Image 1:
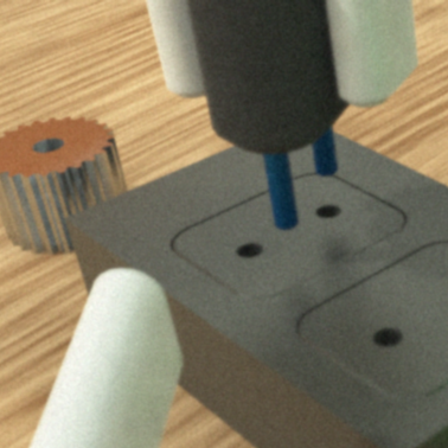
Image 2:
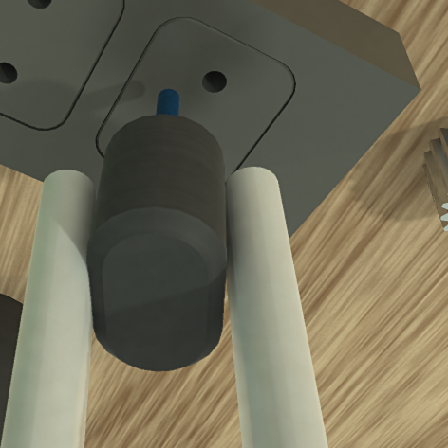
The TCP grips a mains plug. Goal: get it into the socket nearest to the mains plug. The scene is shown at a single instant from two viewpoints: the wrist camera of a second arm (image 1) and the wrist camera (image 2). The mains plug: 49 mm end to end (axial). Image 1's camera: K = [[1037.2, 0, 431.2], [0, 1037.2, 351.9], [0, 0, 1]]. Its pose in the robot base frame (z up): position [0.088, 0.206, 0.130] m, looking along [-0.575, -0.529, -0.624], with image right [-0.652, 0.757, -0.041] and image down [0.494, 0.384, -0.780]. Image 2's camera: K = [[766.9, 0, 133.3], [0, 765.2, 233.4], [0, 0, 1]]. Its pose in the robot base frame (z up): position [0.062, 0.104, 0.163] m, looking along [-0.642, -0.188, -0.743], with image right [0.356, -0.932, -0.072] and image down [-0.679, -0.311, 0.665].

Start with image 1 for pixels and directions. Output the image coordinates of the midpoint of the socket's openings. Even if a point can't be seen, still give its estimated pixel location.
[290, 230]
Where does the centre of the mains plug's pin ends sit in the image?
[307, 197]
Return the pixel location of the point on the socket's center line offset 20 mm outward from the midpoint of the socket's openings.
[276, 135]
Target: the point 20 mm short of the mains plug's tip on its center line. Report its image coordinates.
[293, 99]
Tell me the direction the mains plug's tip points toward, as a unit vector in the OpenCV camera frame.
[0.05, 0.76, 0.65]
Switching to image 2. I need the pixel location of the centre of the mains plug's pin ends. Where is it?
[168, 137]
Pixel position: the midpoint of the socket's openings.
[191, 116]
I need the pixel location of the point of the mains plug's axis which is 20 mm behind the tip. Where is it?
[164, 196]
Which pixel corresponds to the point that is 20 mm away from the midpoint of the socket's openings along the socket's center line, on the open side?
[189, 173]
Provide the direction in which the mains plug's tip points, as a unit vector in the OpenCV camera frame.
[0.08, -0.64, 0.76]
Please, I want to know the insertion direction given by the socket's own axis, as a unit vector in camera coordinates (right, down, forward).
[0.07, -0.67, 0.74]
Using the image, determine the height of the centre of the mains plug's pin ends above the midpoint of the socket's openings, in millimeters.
8
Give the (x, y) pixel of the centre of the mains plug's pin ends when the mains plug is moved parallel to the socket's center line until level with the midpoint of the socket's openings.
[170, 117]
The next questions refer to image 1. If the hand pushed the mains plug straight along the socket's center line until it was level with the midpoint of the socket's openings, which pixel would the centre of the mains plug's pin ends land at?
[312, 232]
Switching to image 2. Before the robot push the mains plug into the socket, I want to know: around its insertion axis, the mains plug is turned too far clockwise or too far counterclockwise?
Too far counterclockwise
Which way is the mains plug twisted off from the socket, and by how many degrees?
Counterclockwise, 28.2°
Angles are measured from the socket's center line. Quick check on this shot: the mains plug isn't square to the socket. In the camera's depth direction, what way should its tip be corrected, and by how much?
Toward the camera, 1.7°
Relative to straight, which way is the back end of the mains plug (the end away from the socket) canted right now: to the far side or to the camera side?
Camera side
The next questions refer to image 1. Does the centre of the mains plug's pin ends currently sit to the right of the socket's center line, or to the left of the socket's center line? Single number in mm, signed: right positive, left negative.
4
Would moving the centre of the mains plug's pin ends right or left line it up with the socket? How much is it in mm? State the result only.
4 mm left
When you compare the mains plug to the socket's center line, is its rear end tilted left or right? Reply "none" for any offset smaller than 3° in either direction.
none
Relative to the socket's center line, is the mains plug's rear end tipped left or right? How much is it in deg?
0.6° left
